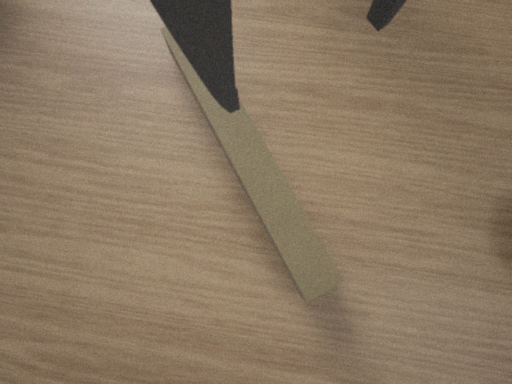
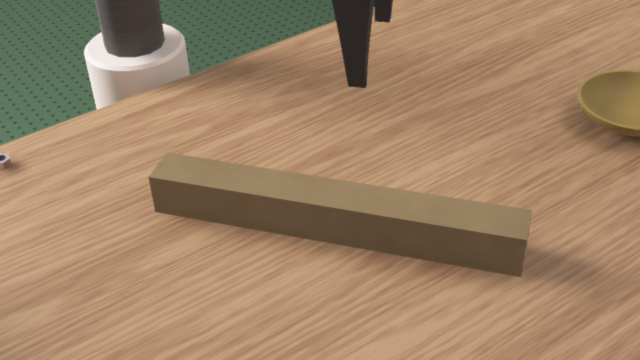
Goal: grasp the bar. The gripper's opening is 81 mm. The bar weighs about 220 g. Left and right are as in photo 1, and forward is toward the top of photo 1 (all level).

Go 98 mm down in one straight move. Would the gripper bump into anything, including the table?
Yes.
